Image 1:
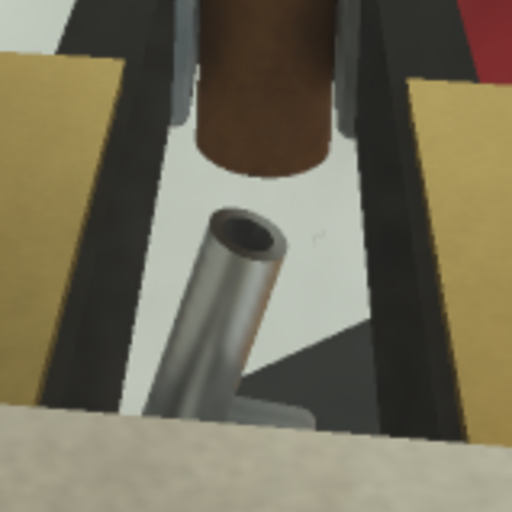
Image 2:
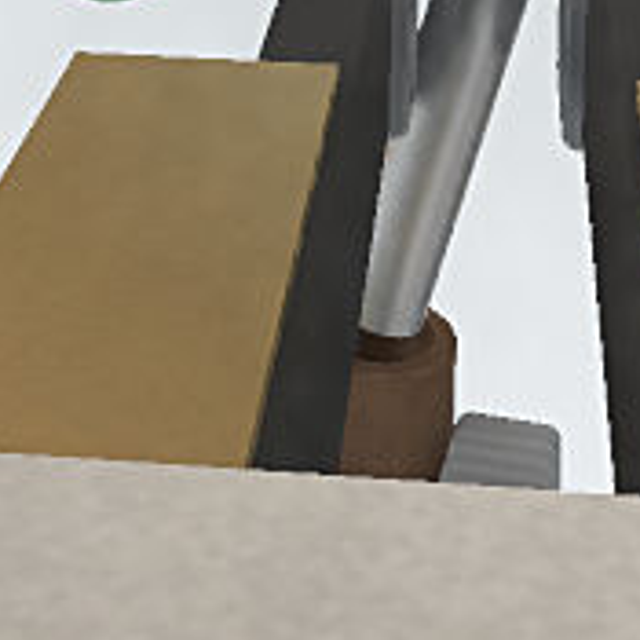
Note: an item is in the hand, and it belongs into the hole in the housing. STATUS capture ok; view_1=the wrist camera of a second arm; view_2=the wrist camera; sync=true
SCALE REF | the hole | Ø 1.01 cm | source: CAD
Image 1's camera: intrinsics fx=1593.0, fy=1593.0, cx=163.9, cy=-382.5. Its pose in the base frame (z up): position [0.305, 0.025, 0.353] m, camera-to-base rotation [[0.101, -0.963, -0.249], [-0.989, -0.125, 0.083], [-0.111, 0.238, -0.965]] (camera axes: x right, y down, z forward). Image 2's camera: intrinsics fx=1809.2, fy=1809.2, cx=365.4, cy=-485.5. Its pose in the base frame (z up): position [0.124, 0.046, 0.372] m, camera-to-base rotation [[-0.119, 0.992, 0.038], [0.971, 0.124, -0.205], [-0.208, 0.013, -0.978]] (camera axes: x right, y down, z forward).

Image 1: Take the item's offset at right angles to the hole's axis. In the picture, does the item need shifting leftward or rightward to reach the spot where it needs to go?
It needs shifting rightward.

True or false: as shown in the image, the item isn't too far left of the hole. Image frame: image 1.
False

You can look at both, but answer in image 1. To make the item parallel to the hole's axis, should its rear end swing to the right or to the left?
Right

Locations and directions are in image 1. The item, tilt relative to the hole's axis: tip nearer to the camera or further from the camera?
Nearer

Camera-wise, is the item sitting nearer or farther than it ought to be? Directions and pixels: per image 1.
nearer
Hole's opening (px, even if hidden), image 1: [262, 145]
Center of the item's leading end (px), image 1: [248, 234]
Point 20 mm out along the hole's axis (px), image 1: [255, 316]
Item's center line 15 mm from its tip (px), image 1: [205, 354]
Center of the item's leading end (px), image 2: [379, 308]
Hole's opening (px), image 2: [382, 333]
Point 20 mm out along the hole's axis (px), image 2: [386, 137]
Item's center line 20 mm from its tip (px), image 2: [442, 113]
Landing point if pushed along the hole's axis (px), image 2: [377, 373]
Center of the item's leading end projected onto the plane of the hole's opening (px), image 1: [250, 176]

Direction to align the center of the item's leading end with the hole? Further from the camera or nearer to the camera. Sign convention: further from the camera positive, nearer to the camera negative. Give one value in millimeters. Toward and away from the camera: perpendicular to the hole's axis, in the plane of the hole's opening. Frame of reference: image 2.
6.8
